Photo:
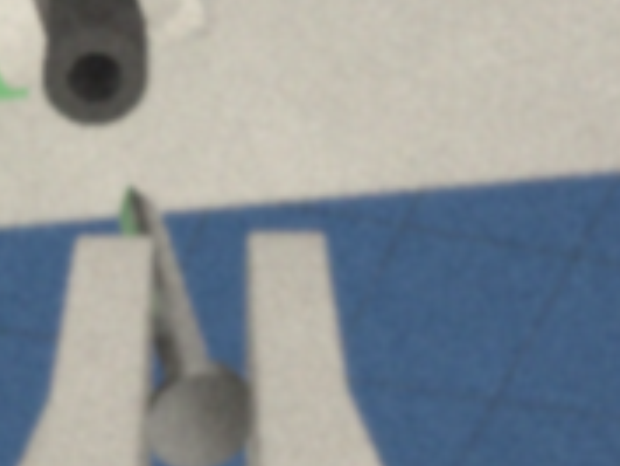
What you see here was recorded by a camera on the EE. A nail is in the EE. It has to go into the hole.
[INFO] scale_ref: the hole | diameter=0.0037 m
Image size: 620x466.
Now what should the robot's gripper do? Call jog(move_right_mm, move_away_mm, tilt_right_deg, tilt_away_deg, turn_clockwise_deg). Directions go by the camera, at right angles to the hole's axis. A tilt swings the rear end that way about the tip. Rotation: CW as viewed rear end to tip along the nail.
jog(-2.4, -7.2, -8, 1, 0)
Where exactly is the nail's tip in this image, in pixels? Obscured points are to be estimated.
(129, 186)
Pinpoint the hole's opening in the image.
(95, 77)
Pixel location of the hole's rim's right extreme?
(123, 77)
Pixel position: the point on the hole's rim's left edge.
(67, 77)
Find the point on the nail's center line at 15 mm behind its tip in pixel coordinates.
(167, 307)
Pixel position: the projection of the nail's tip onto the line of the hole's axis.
(94, 87)
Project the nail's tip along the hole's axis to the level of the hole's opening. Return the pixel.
(129, 175)
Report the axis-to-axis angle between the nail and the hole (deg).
8
